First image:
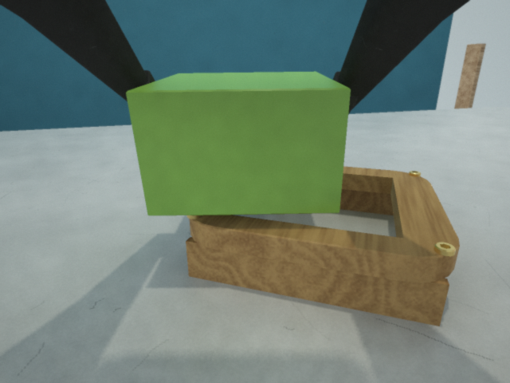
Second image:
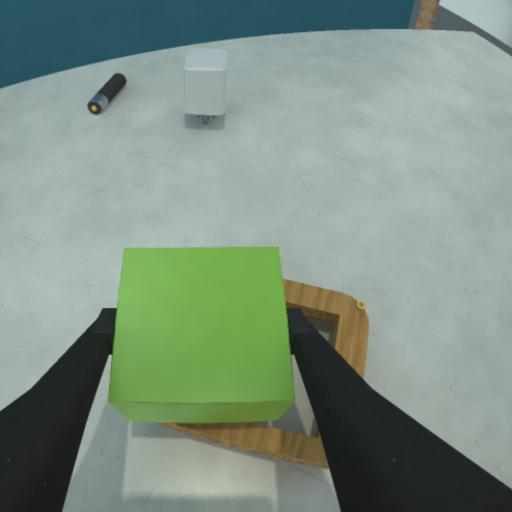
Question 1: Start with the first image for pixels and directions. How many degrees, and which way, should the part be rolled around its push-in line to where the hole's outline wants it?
18° clockwise.

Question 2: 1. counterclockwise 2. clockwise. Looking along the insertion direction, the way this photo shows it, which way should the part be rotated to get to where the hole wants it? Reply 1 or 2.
2

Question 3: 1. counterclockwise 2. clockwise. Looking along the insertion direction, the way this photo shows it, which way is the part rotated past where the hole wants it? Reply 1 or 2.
1

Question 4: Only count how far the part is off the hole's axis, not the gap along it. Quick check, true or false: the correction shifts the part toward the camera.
False

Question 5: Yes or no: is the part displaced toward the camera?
Yes

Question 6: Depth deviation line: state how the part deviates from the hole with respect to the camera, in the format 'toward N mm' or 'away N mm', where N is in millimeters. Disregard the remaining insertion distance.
toward 3 mm

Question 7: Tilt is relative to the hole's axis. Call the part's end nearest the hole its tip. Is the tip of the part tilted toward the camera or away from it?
away

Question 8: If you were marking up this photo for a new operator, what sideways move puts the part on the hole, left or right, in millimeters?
Right, 26 mm

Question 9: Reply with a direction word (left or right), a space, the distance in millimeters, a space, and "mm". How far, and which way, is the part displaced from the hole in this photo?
left 26 mm
